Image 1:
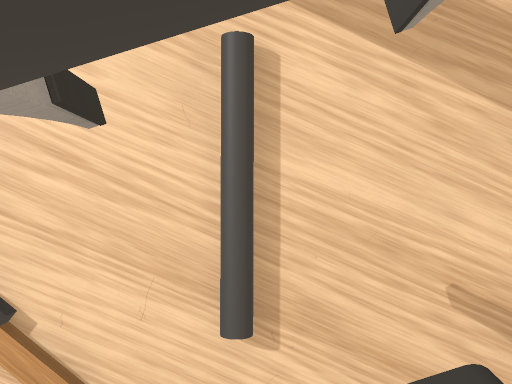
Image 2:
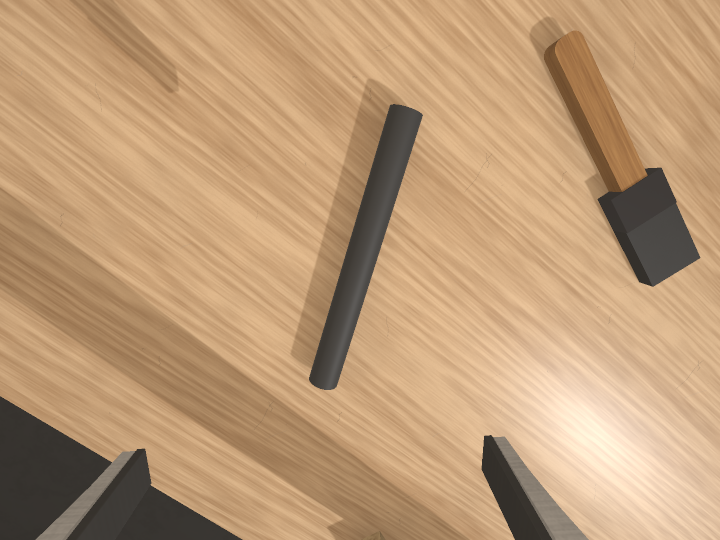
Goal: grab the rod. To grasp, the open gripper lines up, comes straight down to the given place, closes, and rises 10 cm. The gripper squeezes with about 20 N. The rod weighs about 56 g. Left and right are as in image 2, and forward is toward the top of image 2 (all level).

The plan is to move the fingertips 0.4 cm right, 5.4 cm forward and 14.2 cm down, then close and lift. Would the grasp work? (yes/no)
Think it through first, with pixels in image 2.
Open fingertips: (260, 226) and (414, 224)
Their height above the table: 0.6 cm
Way in: clear.
The fingers overlap it by 1.5 cm from their tips.
Width at the pads: 2.2 cm
Once gripped, the pads press on it about 10° from head-on.
Weight: about 56 g
Center of mass: (361, 257), 2.2 cm horizontally from the middle of where it's gripped
The pads can hold that.
Answer: yes
